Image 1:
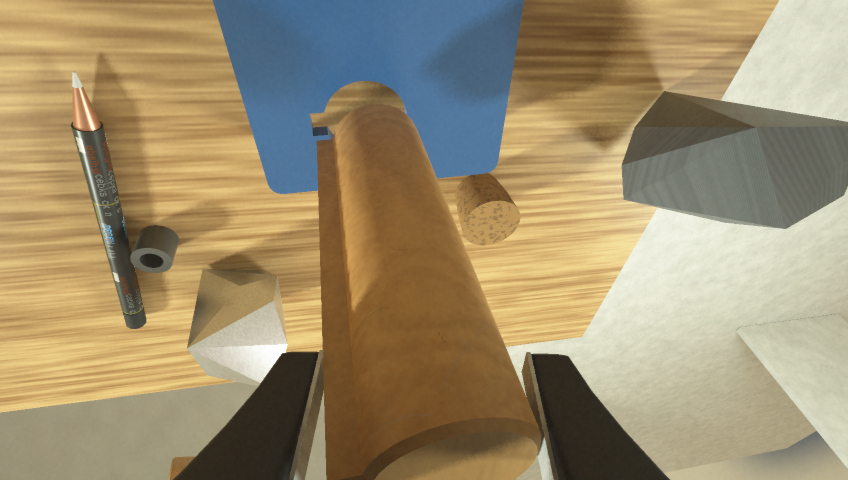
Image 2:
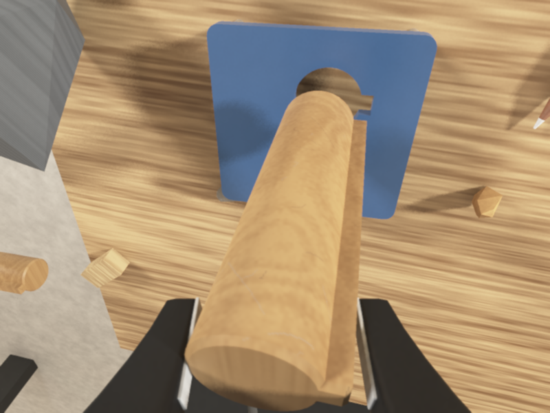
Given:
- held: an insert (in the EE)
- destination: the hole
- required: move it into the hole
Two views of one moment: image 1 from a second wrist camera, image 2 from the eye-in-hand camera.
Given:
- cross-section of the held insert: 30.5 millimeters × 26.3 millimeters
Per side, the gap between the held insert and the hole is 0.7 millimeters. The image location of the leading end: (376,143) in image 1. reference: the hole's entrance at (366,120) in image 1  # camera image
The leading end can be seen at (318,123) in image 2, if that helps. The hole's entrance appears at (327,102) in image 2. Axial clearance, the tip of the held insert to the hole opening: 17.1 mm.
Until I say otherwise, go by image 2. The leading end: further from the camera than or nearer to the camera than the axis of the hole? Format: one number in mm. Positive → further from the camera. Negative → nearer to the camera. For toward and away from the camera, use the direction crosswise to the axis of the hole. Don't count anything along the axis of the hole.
2
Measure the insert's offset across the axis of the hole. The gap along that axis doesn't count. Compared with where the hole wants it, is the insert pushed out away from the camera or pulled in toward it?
Pushed out
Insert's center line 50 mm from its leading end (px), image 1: (402,252)
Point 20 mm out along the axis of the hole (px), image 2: (322,122)
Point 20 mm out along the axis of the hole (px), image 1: (372,154)
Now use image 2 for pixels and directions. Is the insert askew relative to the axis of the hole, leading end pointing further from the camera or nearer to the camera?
Nearer
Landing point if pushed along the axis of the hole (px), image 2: (322,105)
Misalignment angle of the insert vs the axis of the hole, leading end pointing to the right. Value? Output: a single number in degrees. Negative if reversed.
0.2
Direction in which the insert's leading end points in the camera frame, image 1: [-0.20, -0.64, 0.74]
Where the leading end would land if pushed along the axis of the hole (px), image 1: (370,115)
